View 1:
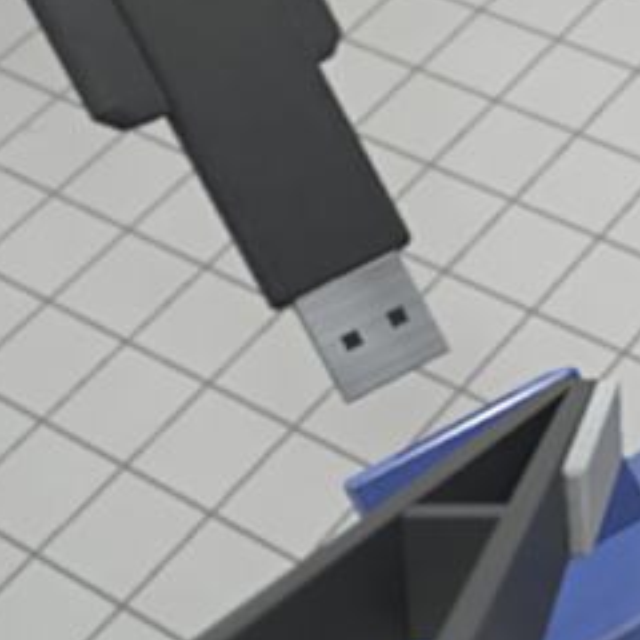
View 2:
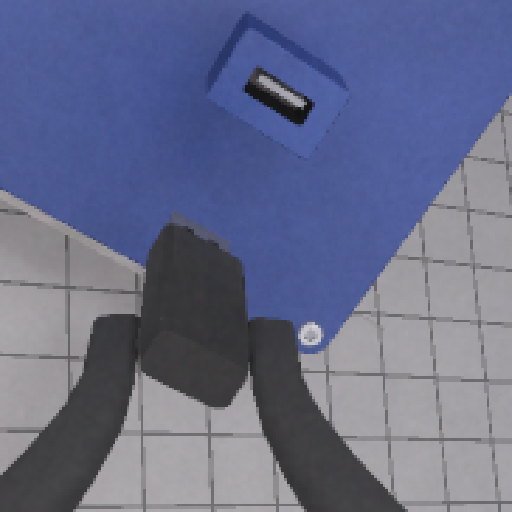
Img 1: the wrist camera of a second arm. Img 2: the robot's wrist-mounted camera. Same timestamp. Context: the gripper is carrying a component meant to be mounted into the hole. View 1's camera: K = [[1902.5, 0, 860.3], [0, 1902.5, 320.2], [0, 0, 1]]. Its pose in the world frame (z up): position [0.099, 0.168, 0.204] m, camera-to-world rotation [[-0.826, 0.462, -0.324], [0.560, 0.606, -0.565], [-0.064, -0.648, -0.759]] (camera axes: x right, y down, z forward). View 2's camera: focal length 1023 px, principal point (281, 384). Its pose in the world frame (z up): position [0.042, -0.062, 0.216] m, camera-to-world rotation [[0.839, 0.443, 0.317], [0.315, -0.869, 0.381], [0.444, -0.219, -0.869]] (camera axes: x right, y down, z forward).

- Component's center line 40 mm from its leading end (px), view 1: (214, 39)
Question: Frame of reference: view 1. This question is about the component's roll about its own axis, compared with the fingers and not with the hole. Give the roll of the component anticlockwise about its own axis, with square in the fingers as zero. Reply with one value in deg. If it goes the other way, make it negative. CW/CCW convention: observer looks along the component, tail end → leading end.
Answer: -28.5
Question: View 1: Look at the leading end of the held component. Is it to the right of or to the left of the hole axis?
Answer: Left
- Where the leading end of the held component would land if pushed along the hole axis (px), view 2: (196, 223)
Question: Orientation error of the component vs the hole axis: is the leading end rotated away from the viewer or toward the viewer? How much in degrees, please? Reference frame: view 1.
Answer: 0.0°
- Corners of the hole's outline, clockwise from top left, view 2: (257, 65), (316, 103), (300, 127), (241, 90)
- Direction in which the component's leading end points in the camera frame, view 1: [0.46, 0.88, 0.09]
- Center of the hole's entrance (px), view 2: (279, 97)
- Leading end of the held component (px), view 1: (398, 377)
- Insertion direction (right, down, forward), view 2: [-0.07, -0.50, 0.87]
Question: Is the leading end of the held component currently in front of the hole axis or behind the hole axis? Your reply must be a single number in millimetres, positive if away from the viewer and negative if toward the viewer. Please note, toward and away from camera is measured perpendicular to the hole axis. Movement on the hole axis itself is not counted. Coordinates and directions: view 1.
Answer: 28
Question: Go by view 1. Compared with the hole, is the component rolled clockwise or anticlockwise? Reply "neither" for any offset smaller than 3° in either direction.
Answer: neither
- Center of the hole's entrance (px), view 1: (456, 424)
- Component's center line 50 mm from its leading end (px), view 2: (193, 364)
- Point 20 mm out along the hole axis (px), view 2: (286, 128)
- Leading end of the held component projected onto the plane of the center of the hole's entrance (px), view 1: (425, 427)
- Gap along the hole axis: 6 mm
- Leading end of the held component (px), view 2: (196, 235)
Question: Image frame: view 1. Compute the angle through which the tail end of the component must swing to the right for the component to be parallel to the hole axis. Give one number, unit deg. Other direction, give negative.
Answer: 0.0
